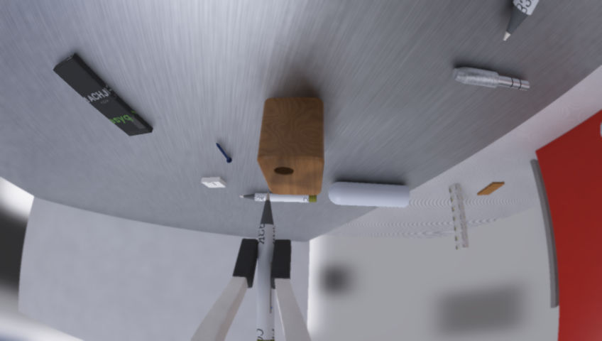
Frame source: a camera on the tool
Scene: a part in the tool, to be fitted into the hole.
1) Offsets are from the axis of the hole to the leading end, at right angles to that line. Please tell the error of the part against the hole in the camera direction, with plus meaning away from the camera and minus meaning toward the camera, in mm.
+12.8 mm
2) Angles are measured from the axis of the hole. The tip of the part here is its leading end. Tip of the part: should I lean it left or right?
Right.
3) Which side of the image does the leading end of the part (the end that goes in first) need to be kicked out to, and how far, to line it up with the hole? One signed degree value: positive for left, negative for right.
-2°
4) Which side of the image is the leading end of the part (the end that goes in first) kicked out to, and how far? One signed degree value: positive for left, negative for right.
2°
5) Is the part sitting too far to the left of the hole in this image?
Yes
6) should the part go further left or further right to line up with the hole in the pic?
further right
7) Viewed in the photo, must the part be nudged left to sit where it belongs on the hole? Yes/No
No
